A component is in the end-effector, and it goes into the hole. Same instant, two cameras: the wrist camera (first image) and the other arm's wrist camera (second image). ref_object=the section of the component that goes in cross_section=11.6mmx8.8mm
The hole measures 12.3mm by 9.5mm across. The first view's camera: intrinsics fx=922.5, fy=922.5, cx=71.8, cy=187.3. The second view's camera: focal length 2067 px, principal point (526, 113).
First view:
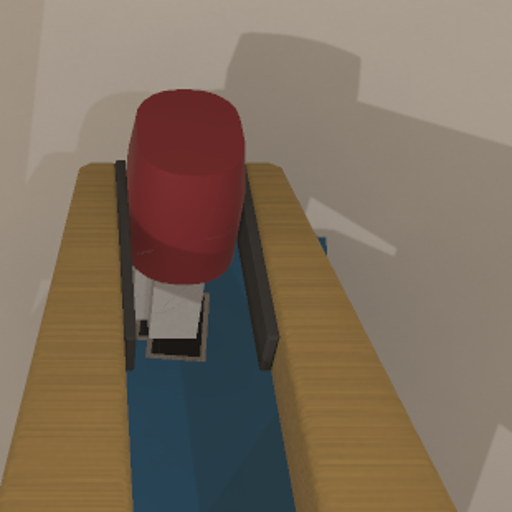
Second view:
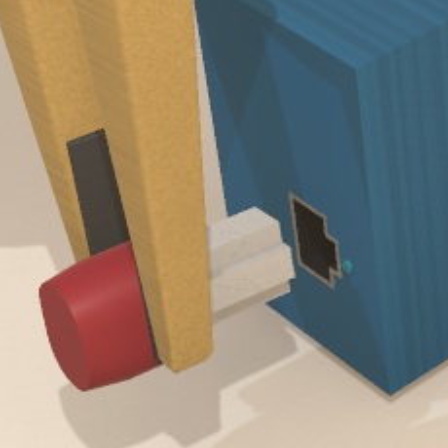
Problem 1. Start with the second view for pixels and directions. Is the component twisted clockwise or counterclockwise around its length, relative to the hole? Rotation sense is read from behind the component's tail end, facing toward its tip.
counterclockwise
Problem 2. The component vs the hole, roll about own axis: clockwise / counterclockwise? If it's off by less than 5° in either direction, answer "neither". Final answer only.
counterclockwise
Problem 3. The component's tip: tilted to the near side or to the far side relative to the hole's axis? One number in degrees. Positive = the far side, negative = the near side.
-2
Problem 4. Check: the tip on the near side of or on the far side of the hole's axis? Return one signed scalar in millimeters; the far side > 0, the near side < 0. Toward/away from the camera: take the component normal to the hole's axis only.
-3.0
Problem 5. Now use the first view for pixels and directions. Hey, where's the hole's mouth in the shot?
(178, 324)
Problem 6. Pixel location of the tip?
(169, 307)
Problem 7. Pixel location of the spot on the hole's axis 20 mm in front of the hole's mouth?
(177, 227)
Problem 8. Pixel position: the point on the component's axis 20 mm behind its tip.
(180, 210)
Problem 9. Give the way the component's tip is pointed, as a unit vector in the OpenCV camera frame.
[0.00, 0.72, 0.70]
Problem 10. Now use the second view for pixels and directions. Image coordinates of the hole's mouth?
(311, 240)
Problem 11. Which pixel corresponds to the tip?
(274, 248)
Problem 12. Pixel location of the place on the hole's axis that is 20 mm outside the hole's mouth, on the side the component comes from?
(202, 303)
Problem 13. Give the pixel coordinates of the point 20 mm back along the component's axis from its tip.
(152, 300)
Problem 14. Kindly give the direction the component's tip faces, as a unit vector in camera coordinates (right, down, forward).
[0.79, -0.33, 0.52]
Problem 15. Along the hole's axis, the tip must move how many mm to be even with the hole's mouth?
7.4 mm
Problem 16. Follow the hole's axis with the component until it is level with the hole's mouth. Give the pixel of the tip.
(313, 225)
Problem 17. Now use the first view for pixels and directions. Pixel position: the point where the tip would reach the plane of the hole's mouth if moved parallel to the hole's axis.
(170, 340)
